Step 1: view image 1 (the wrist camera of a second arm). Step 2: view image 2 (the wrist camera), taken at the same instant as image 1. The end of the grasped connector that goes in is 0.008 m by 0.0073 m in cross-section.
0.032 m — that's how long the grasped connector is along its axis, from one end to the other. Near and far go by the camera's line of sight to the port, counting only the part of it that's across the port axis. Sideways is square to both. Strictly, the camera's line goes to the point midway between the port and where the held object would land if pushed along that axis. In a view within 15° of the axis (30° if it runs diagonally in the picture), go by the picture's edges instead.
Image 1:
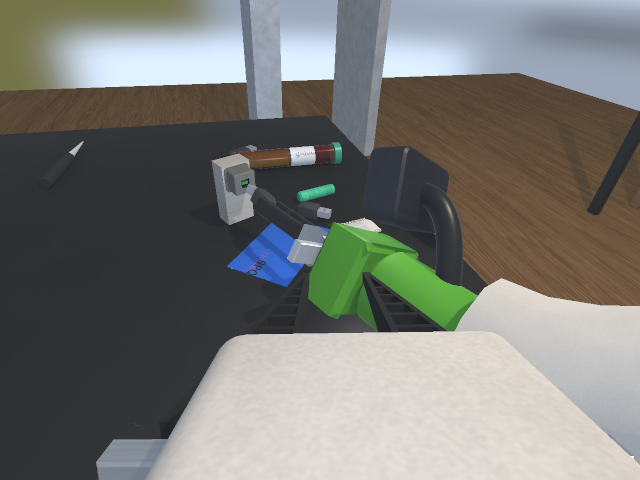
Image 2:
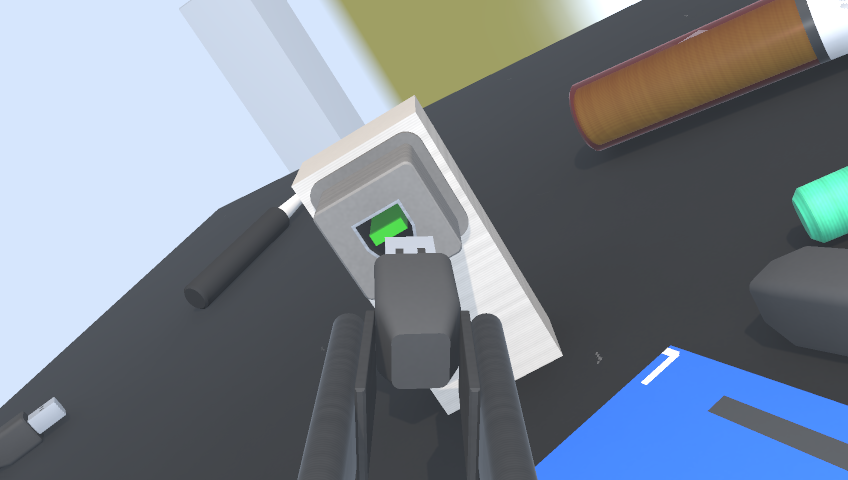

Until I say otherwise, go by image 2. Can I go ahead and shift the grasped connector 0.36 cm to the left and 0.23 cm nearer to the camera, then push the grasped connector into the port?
No. Swing the grasped connector's rear end 3 deg to the left and 4 deg nearer to the camera, pivoting on its tip. Roll it 31 deg anticlockwise, as seen from its rear end. Then make that move, and guide it straight in.
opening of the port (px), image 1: [245, 183]
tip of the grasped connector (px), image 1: [250, 188]
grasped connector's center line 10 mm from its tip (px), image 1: [256, 194]
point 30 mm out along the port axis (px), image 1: [264, 197]
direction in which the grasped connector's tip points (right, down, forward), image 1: [-0.65, -0.53, 0.55]
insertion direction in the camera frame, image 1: [-0.65, -0.46, 0.60]
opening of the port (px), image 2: [388, 233]
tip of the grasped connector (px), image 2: [408, 255]
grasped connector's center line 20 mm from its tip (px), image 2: [415, 315]
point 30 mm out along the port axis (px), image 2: [383, 308]
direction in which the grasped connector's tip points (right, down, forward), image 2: [-0.06, -0.43, 0.90]
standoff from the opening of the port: 0.42 cm
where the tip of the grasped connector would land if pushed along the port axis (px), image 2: [408, 246]
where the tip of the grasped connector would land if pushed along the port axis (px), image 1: [247, 186]

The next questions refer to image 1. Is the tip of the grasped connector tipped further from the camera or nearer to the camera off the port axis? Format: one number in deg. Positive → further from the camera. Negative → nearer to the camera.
-4

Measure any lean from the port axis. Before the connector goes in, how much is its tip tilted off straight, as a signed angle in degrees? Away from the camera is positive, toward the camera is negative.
-4°

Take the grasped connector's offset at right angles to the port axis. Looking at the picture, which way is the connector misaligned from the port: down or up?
Down

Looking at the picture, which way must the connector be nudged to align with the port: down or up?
Up
